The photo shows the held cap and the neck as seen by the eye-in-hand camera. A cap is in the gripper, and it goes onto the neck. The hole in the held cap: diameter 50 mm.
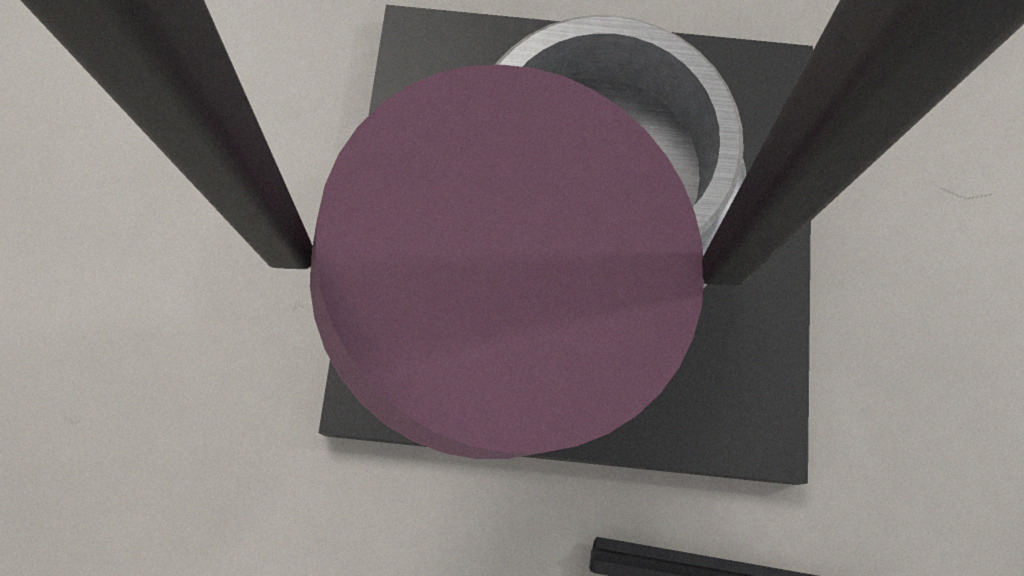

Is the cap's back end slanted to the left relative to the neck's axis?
no

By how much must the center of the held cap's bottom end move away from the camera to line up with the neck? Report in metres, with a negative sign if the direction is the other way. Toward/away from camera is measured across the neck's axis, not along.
+0.0335
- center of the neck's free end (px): [607, 133]
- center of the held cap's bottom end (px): [489, 280]
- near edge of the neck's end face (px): [588, 257]
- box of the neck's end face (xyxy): [475, 16, 738, 259]
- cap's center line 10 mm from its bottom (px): [506, 264]
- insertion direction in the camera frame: [-0.01, 0.26, 0.96]
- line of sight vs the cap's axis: 20 degrees
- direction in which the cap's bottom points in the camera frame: [-0.26, 0.23, 0.94]
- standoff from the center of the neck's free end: 0.0123 m
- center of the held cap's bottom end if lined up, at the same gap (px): [616, 100]
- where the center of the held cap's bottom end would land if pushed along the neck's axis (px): [490, 300]
